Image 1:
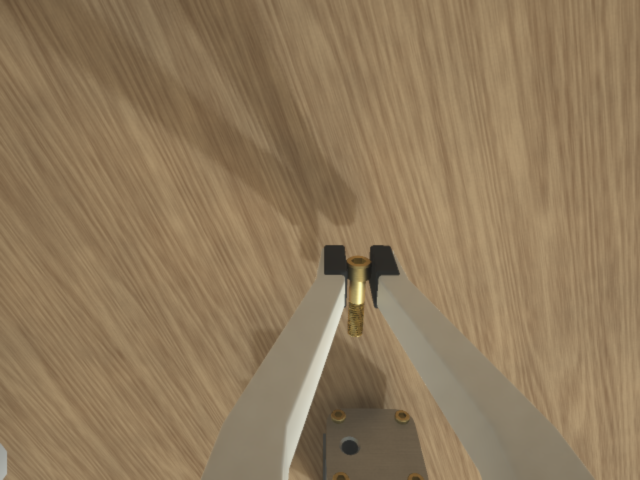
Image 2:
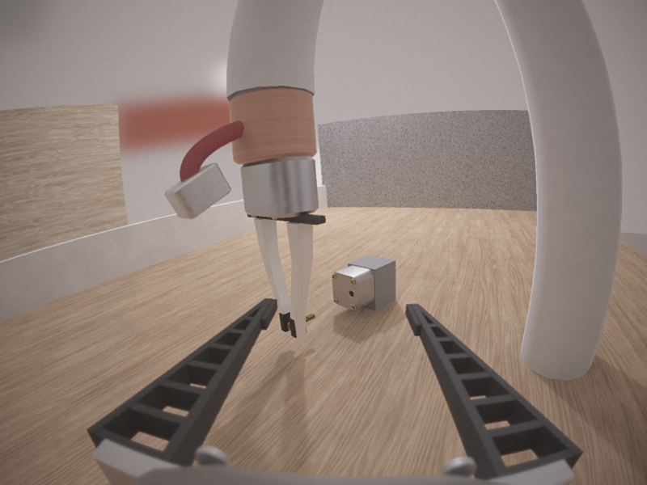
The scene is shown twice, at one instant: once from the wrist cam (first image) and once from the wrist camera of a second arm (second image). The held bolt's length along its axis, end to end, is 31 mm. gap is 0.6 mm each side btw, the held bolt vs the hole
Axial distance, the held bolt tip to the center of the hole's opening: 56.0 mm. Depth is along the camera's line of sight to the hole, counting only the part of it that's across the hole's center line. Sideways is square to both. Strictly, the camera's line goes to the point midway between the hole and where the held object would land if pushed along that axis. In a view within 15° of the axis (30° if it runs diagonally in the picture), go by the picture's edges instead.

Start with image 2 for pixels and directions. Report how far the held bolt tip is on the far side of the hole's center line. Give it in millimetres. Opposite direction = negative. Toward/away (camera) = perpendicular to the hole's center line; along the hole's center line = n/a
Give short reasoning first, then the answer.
Image 2: tip at [313, 315], hole at [351, 294]
Image 1: tip at [354, 332], hole at [349, 445]
Let g be the gap along the axis, d the offset away from image 2's camera, and s the offset downward in image 2
s ≈ 4.2 mm
In image 2 it looks 43.8 mm out along the axis: 0.75 g + 0.66 d - 0.01 s = 43.8
In image 1 it looks -0.4 mm across the axis (right is positive): 0.78 d - 0.62 s = -0.4
Solving: g = 56.0 mm, d = 2.8 mm
=> 2.8

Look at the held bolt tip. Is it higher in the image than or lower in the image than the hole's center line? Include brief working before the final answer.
Tip at [313, 315], hole at [351, 294]
Gap along the axis ≈ 56.0 mm
Pushed straight in, it lands at [351, 298]
Its miss has a component of 3.7 px toward the bottom of the picture
Scale that way ≈ 0.88 px/mm
Offset = 3.7 / 0.88 = 4.2 mm
=> Lower
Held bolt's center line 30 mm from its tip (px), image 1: [358, 263]
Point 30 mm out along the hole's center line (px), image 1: [352, 393]
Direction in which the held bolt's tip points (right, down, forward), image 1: [0.00, 0.90, 0.43]
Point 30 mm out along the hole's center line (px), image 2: [331, 303]
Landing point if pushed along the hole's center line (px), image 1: [349, 435]

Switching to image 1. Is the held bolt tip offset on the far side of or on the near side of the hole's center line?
Far side
